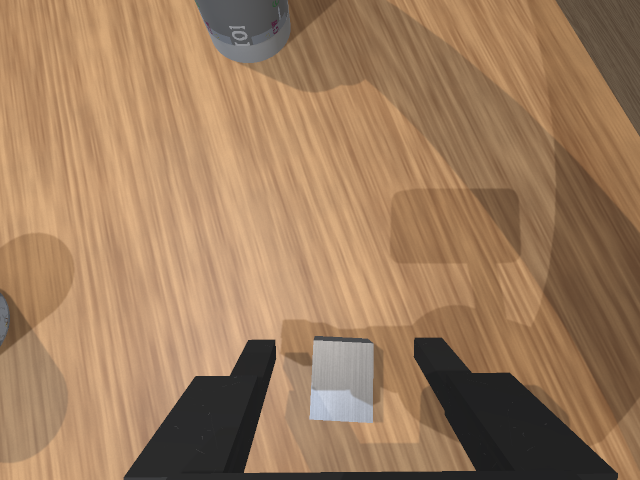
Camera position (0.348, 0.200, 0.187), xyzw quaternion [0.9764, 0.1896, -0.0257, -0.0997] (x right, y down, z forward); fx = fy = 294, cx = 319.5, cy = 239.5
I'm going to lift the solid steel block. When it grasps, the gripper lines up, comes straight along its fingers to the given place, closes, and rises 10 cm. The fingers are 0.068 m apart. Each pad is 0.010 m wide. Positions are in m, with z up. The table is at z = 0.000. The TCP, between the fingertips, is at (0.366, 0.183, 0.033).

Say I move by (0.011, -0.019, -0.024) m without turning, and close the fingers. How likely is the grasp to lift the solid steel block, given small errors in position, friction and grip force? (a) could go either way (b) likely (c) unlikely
b

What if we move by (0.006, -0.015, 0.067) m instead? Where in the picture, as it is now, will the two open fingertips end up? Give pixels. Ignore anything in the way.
(233, 453) and (494, 451)

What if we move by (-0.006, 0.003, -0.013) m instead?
(271, 334) and (396, 332)

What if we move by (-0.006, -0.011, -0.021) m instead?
(264, 357) and (385, 355)
